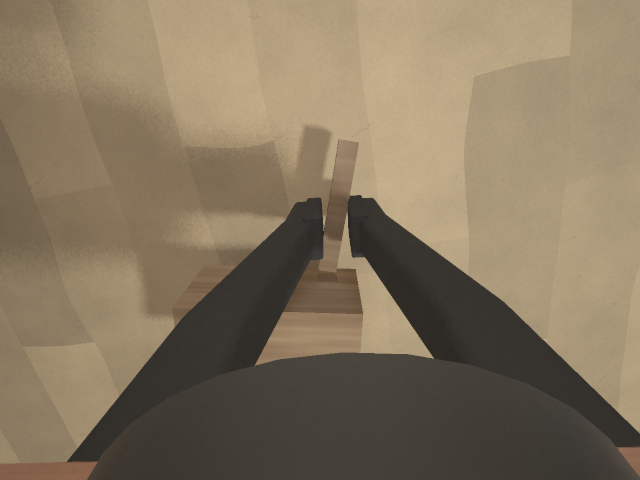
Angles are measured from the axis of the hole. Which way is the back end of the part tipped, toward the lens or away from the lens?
Away from the lens
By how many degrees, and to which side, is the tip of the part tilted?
7° to the left
